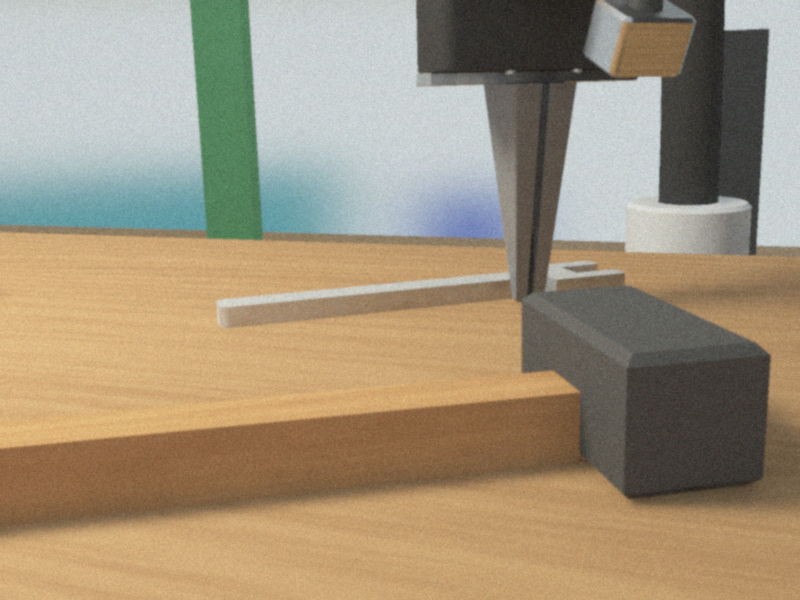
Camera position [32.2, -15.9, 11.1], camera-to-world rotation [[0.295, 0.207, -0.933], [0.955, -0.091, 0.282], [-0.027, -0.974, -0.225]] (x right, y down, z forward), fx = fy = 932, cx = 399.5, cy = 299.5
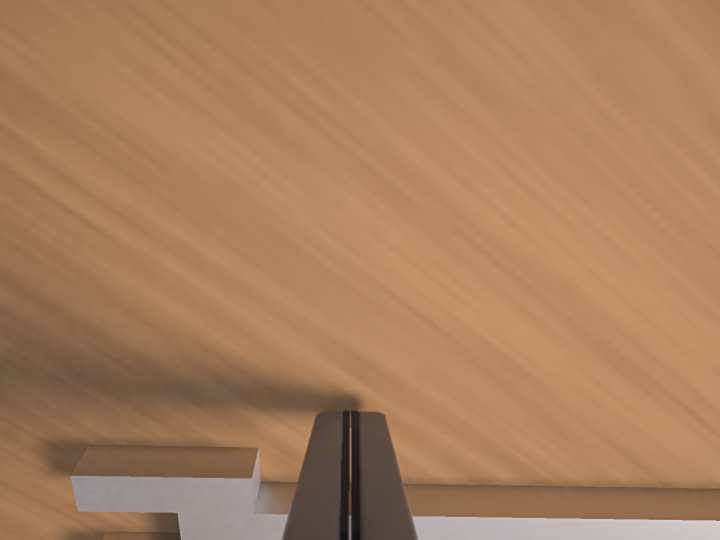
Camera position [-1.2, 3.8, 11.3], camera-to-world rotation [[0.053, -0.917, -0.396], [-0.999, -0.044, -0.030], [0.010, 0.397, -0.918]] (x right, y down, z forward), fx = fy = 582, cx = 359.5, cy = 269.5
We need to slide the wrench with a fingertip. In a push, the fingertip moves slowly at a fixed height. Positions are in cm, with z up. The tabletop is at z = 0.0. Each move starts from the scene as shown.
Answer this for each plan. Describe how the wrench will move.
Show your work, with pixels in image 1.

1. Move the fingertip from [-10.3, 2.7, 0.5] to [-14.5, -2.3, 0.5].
Center of mass: [442, 291]
Path: [509, 297] to [389, 290]
Looking along the push, its line passes 0.2 cm left of the center of mass.
That leaves almost no lever to turn it.
Answer: It slides along with almost no turn.

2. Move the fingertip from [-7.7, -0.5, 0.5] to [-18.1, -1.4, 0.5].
Center of mass: [442, 291]
Path: [469, 314] to [387, 276]
Looking along the push, its line passes 0.9 cm left of the center of mass.
Pushing on the left turns it clockwise.
Answer: It slides, and turns clockwise by about 25° (seen from above).

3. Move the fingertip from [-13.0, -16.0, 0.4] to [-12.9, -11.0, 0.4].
Center of mass: [442, 291]
Path: [124, 323] to [231, 313]
The line of the push goes through the center of mass.
That leaves almost no lever to turn it.
Answer: It slides along with almost no turn.

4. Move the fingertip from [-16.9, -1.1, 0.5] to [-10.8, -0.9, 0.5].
Center of mass: [442, 291]
Path: [399, 280] to [437, 302]
Looking along the push, its line passes 1.0 cm right of the center of mass.
Pushing on the right turns it counterclockwise.
Answer: It slides, and turns counterclockwise by about 15° (seen from above).

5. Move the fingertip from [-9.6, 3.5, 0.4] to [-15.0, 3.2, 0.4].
Center of mass: [442, 291]
Path: [528, 300] to [483, 280]
Looking along the push, its line passes 3.3 cm right of the center of mass.
Pushing on the right turns it counterclockwise.
Answer: It slides, and turns counterclockwise by about 15° (seen from above).
